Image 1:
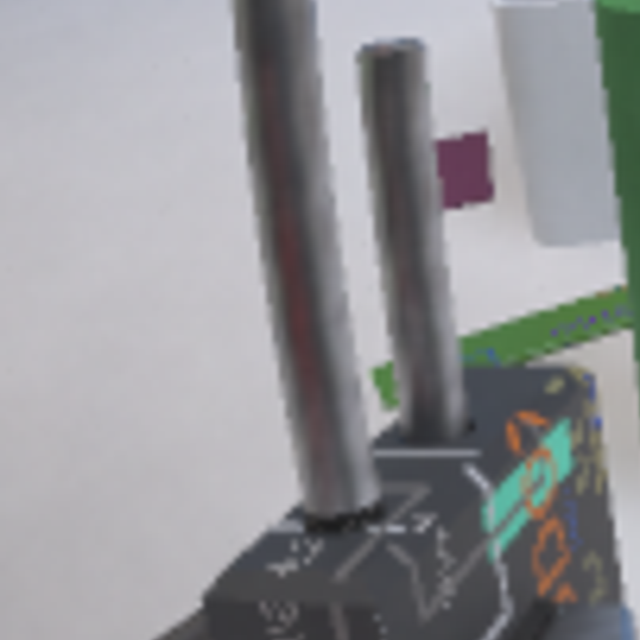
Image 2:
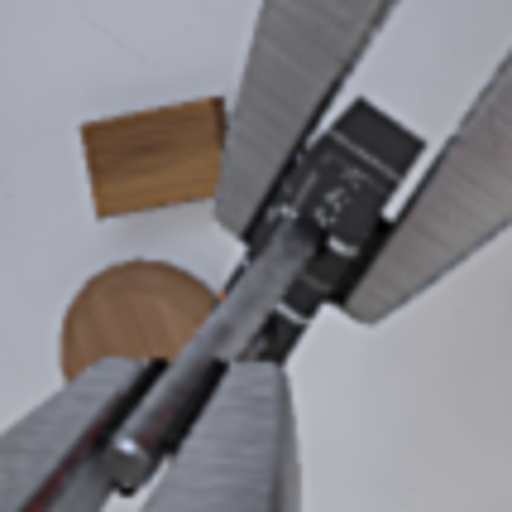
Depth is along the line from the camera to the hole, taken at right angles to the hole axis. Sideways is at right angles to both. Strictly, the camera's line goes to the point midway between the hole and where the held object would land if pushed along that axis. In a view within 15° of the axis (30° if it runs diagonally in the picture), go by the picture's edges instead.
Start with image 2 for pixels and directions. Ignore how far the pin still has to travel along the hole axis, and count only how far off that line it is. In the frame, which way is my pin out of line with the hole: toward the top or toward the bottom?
top
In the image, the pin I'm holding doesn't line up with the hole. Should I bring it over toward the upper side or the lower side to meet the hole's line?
lower
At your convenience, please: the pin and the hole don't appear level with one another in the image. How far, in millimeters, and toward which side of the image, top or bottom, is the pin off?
Toward the top, 1.9 mm
